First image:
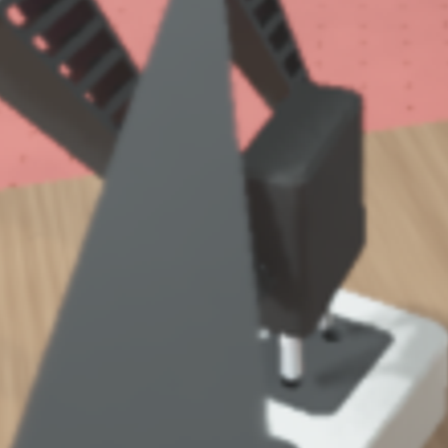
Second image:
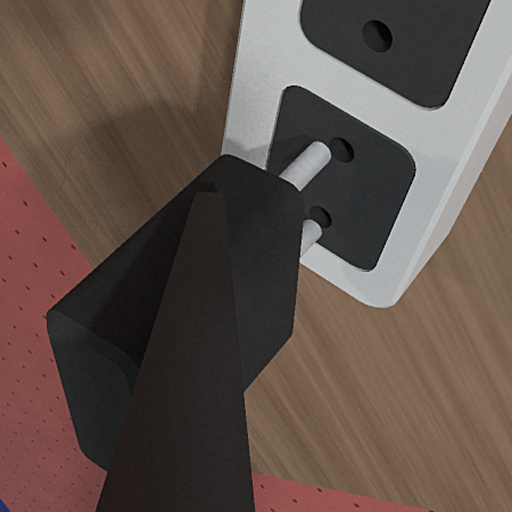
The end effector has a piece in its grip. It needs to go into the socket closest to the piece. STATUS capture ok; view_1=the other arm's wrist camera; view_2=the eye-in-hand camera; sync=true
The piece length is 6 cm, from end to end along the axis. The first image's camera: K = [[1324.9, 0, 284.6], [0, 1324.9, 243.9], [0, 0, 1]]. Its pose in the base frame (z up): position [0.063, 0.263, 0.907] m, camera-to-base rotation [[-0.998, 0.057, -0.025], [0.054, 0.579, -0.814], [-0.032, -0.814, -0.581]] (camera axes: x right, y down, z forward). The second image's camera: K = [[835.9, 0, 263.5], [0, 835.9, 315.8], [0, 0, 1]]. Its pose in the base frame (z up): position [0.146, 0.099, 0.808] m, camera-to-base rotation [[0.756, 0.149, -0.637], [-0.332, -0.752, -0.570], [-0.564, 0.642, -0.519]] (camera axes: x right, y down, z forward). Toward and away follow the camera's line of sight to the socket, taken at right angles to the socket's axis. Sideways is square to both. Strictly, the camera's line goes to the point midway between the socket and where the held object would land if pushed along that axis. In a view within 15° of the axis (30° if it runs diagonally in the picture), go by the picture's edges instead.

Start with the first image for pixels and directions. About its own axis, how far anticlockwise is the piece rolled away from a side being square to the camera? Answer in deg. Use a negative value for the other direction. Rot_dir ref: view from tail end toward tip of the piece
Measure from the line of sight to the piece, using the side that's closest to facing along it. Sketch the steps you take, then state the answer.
Across its tip, its midline runs from (300, 345) to (316, 349)
Square to the camera, that would run from (299, 347) to (317, 347)
So it's rolled about 23° clockwise
=> -23

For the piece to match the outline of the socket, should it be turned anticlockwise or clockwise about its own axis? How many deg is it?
9° clockwise

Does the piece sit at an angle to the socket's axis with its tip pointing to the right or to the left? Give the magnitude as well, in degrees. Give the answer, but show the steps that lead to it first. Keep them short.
Tip at (308, 347)
50 mm back along its center line: (301, 167)
If it were straight, that would be at (303, 165)
The difference has a component of 1.8 px to the left
At about 4.73 px/mm, that's 1.8 / 4.73 = 0.4 mm
Its tail end leans asin(0.4 / 50) = 0° that way
=> 0°

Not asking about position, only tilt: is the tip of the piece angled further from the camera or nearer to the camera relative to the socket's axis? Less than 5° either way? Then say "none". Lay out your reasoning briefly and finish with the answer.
If it were straight, the piece would be seen about 50° from end-on
It's seen about 49° from end-on
Its tail end leans 50 - 49 = 1° nearer to the camera, so its tip points further from the camera
=> none

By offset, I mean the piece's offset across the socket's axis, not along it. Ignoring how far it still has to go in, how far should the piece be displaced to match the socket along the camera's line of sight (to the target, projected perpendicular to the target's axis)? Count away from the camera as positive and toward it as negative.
+2.3 mm

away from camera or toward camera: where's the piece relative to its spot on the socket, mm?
toward camera, 2.3 mm

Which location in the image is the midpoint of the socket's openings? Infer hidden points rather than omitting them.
(313, 357)

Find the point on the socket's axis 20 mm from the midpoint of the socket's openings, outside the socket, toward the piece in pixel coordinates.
(311, 290)

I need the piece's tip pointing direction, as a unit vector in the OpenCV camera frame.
[0.04, 0.81, 0.59]

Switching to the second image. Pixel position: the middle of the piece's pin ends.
(317, 190)

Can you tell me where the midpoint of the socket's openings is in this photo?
(330, 185)

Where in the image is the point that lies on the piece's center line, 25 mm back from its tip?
(239, 272)

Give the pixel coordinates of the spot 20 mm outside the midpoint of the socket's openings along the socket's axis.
(271, 248)

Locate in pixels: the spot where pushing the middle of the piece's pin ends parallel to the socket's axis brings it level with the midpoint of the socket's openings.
(331, 175)

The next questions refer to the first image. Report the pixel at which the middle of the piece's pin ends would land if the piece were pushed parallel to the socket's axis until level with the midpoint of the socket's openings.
(308, 364)
